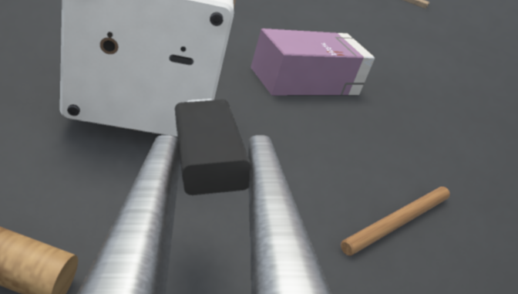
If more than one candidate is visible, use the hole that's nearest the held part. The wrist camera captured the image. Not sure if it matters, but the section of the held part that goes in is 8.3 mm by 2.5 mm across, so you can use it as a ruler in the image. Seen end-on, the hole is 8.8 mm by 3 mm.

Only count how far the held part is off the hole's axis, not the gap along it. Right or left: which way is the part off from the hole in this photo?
It's off to the right.
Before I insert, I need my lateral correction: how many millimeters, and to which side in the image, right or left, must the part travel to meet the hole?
7.3 mm, left
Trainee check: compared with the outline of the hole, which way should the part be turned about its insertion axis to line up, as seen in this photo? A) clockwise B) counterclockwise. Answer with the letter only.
A
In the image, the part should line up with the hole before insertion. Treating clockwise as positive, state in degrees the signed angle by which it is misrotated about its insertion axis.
-13°
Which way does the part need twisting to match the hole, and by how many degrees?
Clockwise, 13°
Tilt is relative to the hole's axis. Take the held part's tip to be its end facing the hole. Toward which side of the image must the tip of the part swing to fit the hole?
Right
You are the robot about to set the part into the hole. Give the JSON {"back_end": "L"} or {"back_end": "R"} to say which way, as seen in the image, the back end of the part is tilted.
{"back_end": "R"}
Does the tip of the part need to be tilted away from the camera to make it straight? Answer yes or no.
no
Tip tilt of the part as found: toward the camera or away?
As found, the tip is tilted 9° away from the camera.
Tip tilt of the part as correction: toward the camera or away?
As correction, the tip should be tilted 9° toward the camera.
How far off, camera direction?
3.9 mm too close to the camera.
